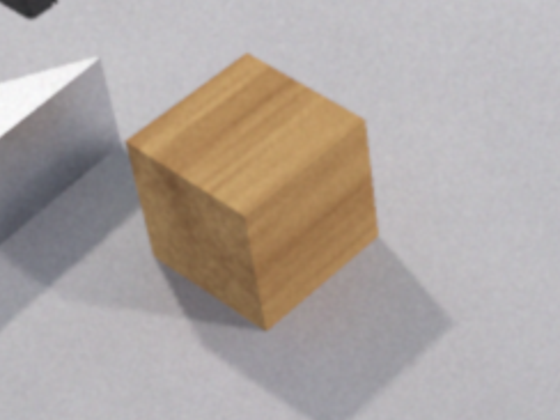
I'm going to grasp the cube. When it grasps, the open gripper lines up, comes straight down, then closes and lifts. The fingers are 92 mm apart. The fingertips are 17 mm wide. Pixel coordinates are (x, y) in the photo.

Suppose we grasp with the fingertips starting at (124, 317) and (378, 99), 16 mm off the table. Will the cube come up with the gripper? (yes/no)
yes
